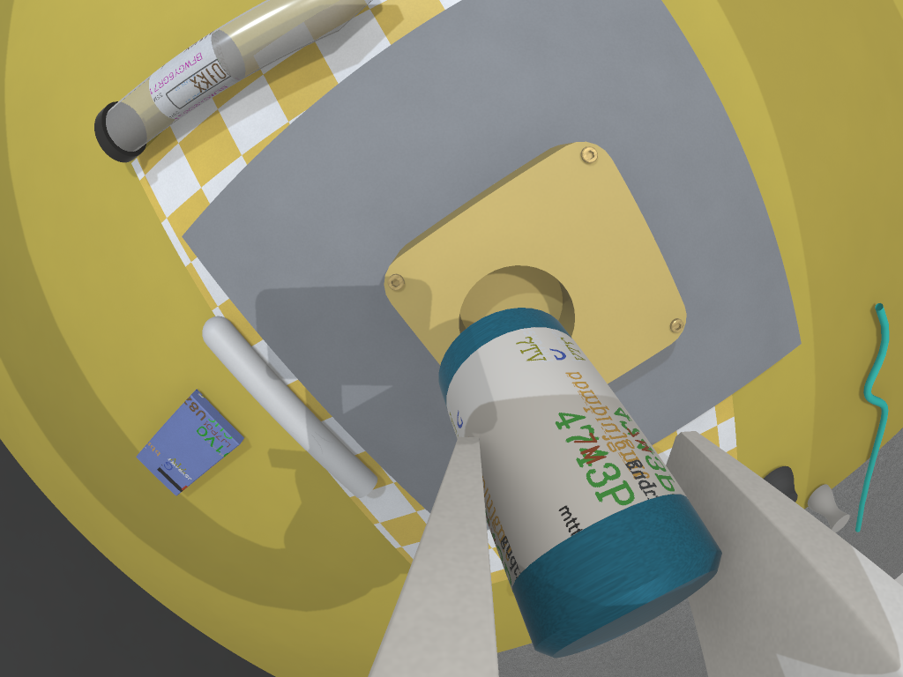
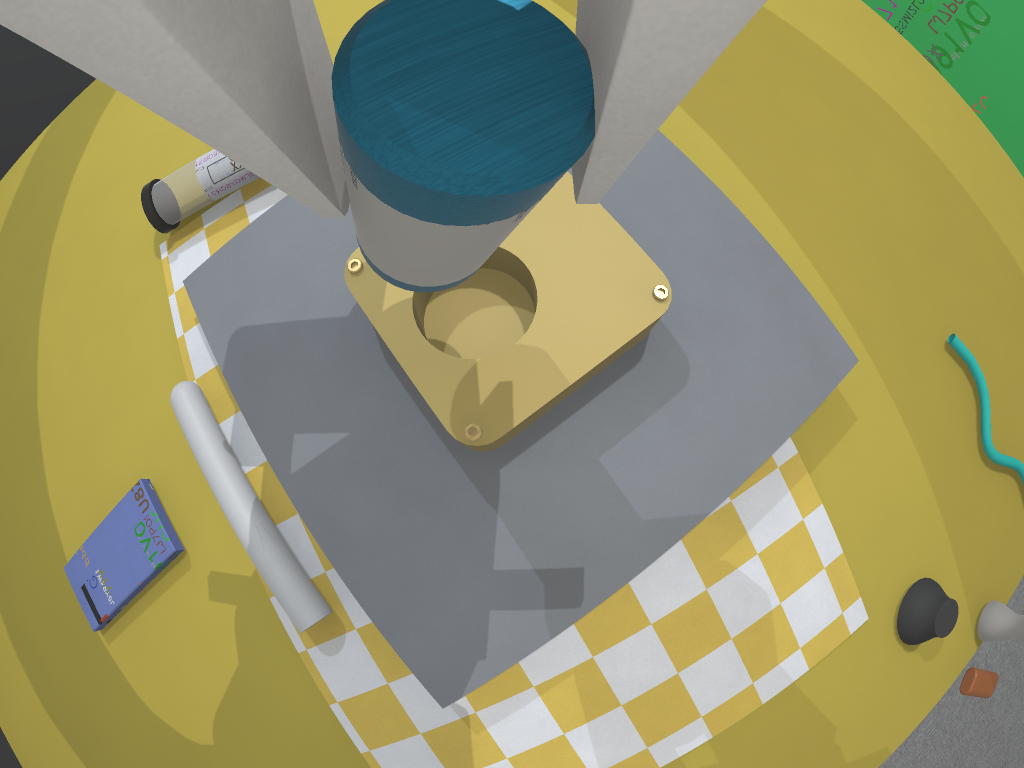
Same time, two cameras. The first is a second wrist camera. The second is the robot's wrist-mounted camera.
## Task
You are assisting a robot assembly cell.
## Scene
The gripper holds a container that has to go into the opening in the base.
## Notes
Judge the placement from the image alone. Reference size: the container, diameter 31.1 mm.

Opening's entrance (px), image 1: [517, 322]
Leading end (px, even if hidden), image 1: [503, 361]
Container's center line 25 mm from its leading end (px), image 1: [547, 443]
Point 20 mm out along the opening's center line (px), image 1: [527, 350]
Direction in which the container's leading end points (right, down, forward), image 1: [-0.26, -0.60, 0.76]
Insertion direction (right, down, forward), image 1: [0.01, -0.42, 0.91]
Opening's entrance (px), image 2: [474, 298]
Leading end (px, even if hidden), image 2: [425, 227]
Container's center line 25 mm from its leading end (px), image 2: [437, 185]
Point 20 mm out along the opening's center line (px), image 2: [466, 268]
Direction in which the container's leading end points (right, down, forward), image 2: [-0.26, -0.04, 0.96]
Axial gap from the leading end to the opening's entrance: 34.4 mm
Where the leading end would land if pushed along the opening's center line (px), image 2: [447, 287]
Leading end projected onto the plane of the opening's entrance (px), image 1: [492, 310]
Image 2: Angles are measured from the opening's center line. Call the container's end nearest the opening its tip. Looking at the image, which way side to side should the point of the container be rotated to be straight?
Right
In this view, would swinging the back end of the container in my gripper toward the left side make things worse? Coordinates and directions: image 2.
No
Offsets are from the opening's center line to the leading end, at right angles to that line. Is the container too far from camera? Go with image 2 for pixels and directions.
Yes
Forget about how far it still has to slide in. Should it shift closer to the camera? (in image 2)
Yes
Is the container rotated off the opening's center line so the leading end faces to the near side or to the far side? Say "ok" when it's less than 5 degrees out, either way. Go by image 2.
Far side
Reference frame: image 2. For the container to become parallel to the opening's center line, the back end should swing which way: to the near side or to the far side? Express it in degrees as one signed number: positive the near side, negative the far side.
-17.1
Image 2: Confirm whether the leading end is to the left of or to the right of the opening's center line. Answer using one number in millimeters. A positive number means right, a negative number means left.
-6.4
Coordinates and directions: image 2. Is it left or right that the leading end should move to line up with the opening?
Right
